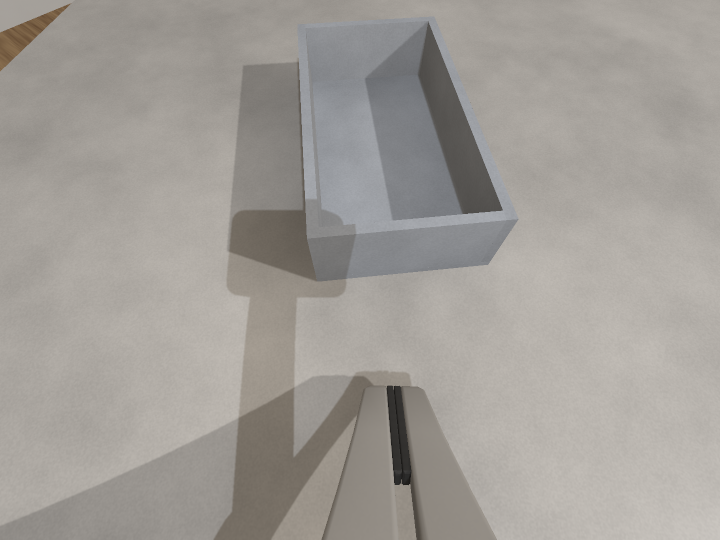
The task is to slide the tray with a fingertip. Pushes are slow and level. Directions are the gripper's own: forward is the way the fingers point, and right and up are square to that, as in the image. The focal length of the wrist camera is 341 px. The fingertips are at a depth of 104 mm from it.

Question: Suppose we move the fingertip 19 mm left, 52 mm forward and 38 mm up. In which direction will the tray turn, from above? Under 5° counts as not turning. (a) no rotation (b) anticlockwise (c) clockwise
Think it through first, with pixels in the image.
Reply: The push goes from [393, 390] to [340, 219].
In the image, it goes mostly up.
The center of mass is at [382, 140].
The push's line passes left of the center of mass.
Pushing up, left of the center of mass, turns it clockwise.
Answer: c

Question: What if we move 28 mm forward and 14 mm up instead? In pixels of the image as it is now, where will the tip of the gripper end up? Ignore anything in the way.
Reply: [390, 304]
